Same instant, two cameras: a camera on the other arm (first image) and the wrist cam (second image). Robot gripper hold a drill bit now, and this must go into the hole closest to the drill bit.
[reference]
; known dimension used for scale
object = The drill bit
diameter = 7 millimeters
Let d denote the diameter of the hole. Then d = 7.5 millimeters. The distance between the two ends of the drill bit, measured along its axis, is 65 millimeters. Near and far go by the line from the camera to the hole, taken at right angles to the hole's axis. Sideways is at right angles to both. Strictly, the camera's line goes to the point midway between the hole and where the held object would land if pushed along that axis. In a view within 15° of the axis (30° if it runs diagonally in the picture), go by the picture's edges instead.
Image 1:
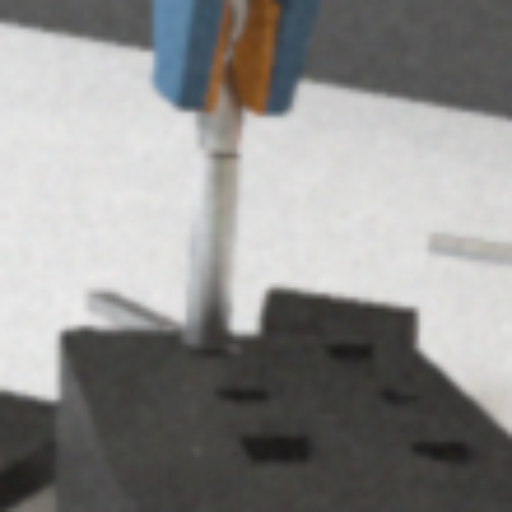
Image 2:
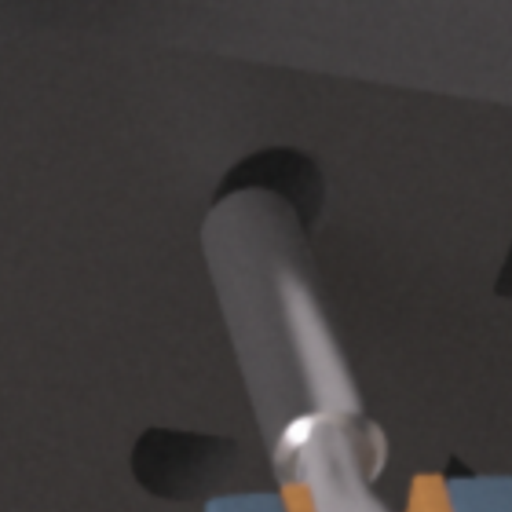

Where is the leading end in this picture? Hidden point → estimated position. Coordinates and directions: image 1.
[206, 347]
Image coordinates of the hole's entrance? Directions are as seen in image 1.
[213, 348]
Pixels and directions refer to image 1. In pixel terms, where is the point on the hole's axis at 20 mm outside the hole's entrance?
[221, 218]
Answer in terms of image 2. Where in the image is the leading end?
[248, 227]
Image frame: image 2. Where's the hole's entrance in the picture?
[274, 201]
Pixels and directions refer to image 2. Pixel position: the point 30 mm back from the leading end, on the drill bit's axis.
[333, 469]
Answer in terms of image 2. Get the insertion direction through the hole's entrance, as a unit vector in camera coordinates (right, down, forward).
[-0.04, -0.64, 0.77]
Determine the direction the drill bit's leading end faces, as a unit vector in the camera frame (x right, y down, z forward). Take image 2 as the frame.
[-0.04, -0.62, 0.78]
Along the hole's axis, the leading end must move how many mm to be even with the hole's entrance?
0.7 mm
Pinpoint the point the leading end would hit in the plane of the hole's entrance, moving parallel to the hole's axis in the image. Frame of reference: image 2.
[246, 222]
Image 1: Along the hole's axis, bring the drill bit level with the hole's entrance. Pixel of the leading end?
[206, 351]
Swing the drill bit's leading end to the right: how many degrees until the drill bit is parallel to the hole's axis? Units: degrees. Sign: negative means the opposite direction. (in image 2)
1
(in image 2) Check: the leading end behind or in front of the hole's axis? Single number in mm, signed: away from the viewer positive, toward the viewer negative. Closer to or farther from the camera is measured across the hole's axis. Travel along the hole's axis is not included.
0.8
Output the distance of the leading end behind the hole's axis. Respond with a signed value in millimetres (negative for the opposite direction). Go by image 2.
0.8
